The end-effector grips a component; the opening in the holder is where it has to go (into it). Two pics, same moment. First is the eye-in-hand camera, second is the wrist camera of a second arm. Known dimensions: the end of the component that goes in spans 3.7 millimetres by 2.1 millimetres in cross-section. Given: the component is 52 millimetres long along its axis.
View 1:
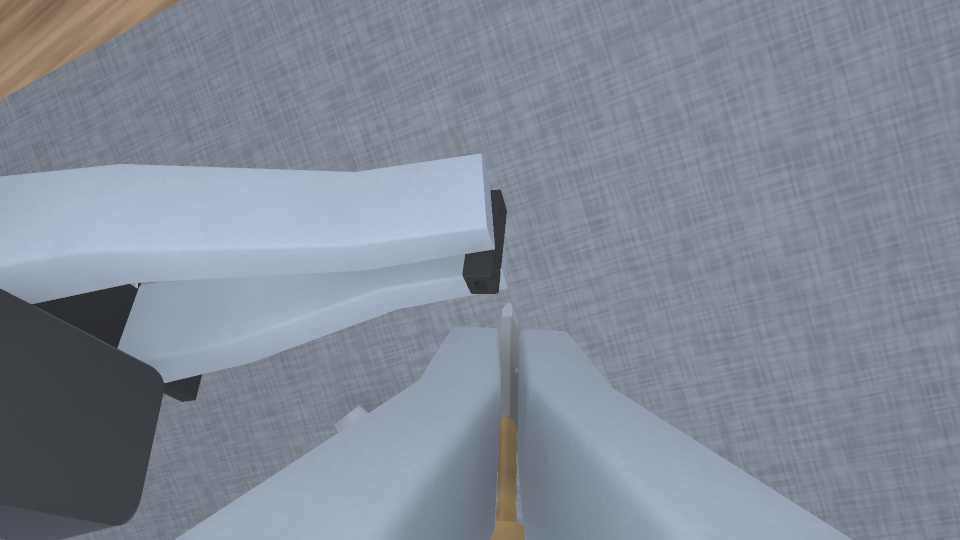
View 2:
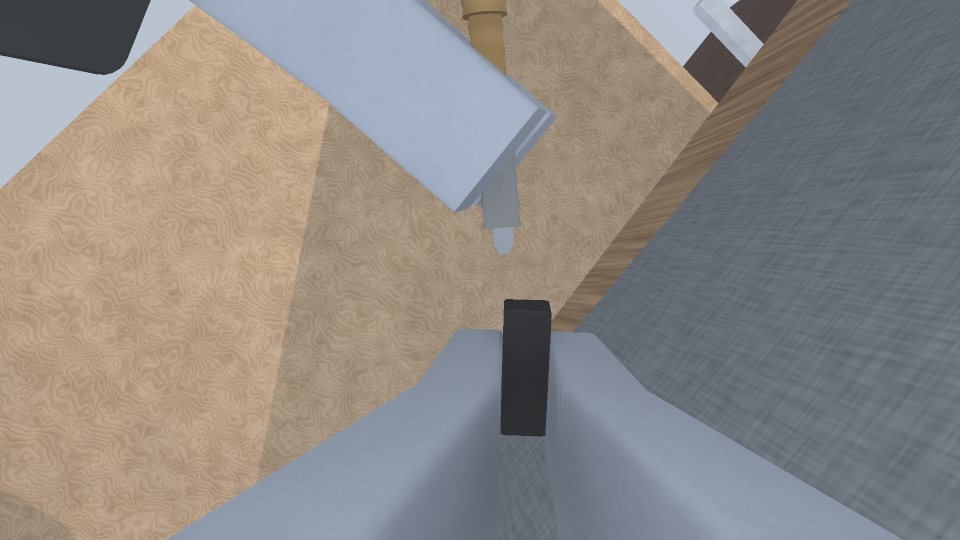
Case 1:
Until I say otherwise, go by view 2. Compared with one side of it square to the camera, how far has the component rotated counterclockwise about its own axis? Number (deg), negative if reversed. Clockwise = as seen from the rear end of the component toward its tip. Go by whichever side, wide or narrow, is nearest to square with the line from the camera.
5
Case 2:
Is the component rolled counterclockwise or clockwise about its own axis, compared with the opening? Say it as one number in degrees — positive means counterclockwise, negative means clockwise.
7
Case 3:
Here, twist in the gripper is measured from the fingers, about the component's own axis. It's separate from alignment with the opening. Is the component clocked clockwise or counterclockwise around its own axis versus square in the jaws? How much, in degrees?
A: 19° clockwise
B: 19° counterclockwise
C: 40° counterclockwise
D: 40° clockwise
B
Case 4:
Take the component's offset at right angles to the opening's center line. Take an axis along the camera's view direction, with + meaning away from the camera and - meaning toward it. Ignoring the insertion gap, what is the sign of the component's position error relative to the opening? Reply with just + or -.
+
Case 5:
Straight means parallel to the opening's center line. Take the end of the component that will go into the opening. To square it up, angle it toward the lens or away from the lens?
Away from the lens
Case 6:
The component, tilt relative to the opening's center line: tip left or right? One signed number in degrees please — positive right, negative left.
6
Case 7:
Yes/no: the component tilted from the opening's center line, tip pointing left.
No
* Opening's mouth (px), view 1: [480, 285]
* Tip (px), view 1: [509, 305]
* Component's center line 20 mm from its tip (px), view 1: [508, 398]
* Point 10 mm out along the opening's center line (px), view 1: [475, 327]
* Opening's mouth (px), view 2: [527, 305]
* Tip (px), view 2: [504, 253]
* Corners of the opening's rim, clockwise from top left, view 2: [515, 302], [538, 303], [539, 307], [515, 306]
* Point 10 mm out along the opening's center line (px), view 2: [529, 248]
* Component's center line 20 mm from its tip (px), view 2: [495, 142]
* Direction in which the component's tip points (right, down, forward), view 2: [0.09, 0.98, 0.18]
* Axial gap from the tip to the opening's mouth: 7 mm
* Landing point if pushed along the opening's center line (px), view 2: [503, 290]
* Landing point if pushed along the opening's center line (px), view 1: [512, 275]
